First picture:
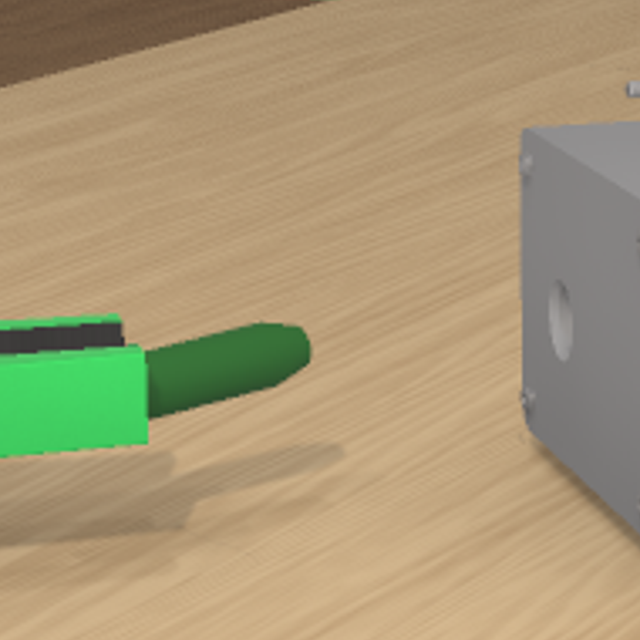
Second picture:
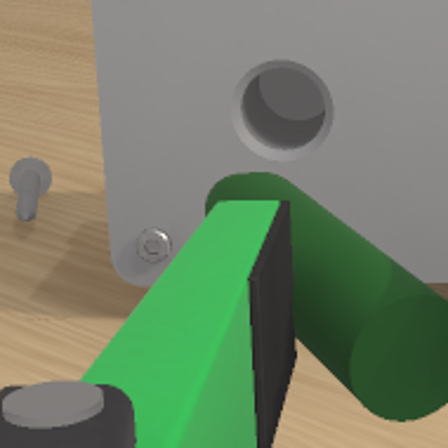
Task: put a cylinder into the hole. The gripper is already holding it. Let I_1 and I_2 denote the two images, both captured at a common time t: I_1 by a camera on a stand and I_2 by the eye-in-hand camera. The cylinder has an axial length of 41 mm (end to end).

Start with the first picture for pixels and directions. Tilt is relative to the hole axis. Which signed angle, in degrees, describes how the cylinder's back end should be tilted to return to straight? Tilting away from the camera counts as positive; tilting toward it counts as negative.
+24°
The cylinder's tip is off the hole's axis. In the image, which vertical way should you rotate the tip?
Down
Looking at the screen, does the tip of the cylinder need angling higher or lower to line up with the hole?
Lower
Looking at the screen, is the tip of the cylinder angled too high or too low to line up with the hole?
Too high
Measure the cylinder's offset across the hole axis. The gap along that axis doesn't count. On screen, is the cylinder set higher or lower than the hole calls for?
lower
